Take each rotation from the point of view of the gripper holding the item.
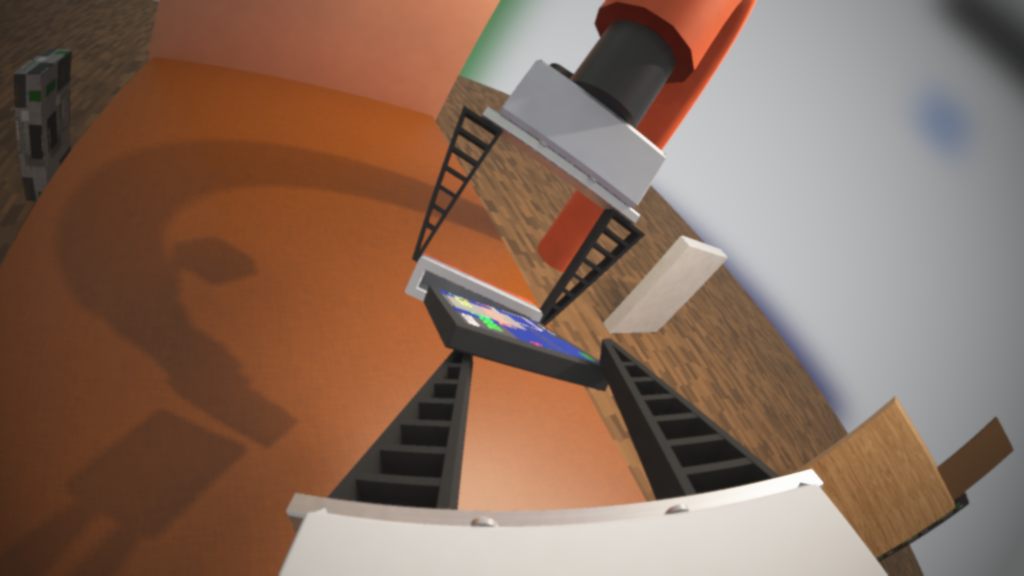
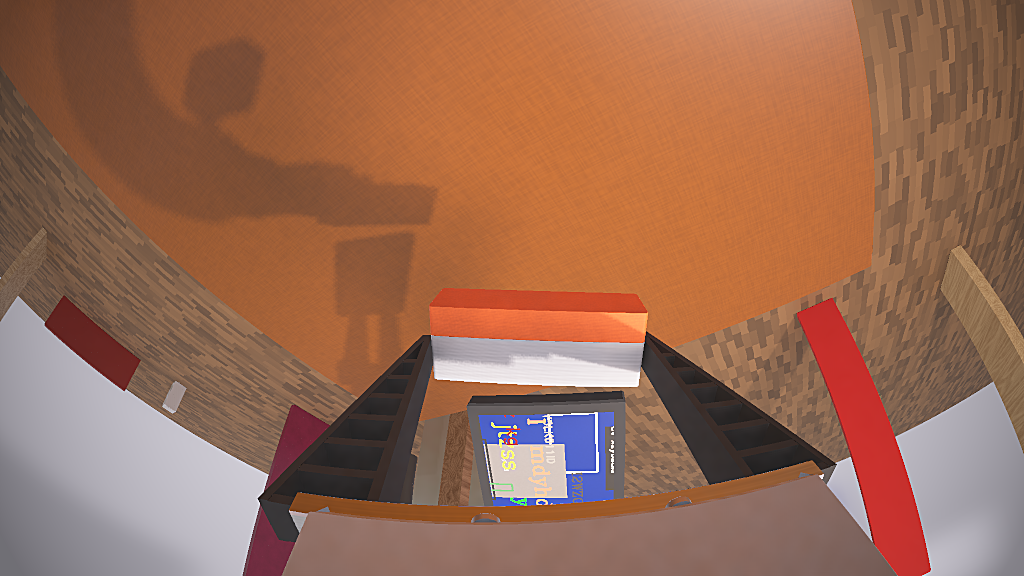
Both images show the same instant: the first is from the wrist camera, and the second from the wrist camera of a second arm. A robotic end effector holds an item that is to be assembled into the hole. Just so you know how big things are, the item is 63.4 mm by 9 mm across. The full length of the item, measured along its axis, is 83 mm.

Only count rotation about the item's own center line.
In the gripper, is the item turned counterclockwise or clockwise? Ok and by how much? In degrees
clockwise, 21 deg

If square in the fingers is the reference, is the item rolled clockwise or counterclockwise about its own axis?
clockwise
